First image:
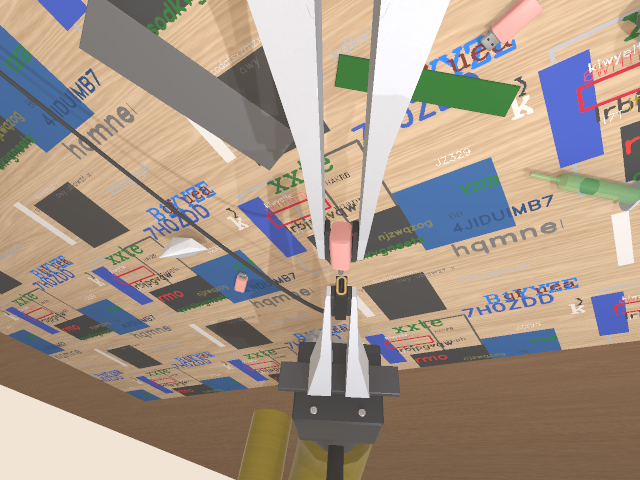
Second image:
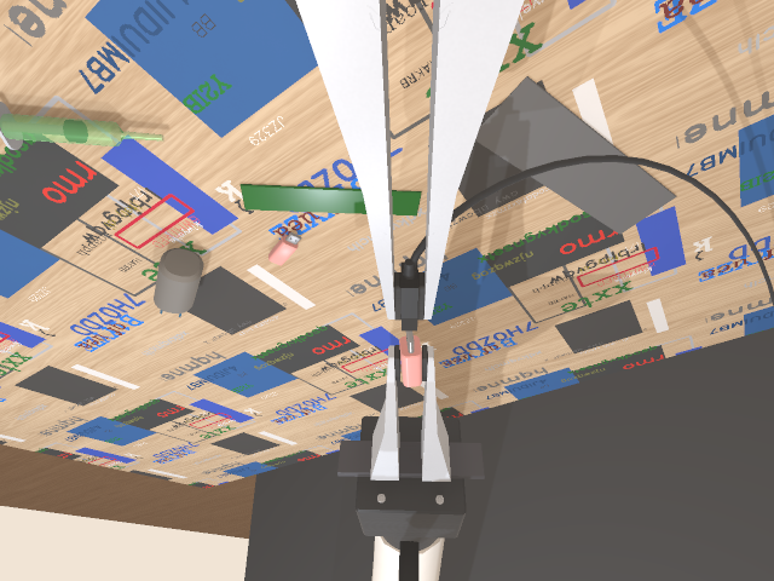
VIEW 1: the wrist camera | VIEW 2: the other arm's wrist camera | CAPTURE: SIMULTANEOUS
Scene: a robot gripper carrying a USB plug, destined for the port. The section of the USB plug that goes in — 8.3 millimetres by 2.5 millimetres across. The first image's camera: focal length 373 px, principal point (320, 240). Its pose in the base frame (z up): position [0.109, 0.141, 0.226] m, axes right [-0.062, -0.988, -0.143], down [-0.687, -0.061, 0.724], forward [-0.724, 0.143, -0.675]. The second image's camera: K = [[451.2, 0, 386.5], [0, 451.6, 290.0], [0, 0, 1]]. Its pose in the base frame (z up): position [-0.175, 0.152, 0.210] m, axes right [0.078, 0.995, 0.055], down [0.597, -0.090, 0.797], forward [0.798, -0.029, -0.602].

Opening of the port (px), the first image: (341, 285)
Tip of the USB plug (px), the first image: (341, 267)
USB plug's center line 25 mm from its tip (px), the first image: (340, 236)
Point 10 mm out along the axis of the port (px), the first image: (341, 273)
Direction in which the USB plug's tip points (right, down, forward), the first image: [0.06, 0.56, 0.82]
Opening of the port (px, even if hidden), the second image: (409, 318)
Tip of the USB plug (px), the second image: (409, 334)
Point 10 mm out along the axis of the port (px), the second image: (409, 334)
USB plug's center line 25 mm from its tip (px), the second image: (411, 372)
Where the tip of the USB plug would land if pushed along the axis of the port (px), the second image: (409, 315)
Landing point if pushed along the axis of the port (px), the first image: (341, 282)
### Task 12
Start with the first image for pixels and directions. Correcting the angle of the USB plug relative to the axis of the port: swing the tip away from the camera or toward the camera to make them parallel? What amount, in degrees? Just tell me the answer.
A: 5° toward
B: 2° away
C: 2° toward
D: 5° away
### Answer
A
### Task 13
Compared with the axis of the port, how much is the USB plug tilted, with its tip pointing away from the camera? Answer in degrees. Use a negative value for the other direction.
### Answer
5
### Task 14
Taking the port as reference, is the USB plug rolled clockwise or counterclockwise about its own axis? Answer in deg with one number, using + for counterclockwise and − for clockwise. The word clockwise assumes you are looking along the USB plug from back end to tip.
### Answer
-7
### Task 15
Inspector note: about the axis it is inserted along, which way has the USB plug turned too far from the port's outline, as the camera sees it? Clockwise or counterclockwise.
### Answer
clockwise
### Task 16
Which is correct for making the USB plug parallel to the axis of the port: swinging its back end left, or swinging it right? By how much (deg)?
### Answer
Right, 2°
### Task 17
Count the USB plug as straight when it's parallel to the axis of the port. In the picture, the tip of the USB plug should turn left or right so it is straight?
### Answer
left
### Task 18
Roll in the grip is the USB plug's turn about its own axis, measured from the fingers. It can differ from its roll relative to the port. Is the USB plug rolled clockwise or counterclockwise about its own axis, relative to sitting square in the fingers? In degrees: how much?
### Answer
Clockwise, 7°
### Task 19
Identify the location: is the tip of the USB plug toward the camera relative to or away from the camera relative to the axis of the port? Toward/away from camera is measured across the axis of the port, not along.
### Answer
Away
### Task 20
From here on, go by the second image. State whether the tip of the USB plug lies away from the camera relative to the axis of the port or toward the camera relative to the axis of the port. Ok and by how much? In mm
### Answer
Away, 1.7 mm
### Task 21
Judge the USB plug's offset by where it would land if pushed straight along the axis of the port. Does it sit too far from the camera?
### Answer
Yes.
